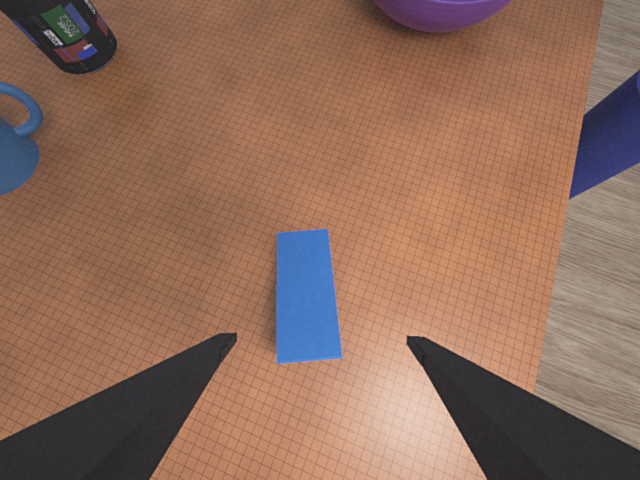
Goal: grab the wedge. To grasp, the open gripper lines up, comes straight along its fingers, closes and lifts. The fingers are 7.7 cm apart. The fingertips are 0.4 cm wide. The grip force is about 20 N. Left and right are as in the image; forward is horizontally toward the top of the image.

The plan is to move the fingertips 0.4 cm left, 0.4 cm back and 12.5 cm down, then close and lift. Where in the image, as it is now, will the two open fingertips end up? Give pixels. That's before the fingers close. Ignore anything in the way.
(272, 337) and (362, 339)

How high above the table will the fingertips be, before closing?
1.1 cm

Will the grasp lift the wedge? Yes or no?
Yes

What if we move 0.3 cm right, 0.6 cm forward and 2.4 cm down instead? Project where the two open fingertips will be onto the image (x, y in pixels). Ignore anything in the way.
(255, 323) and (398, 325)

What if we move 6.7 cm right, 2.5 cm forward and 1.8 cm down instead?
(374, 286) and (519, 288)

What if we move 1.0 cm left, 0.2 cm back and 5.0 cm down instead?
(242, 338) and (368, 340)

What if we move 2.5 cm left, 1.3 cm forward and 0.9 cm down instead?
(194, 309) and (349, 311)
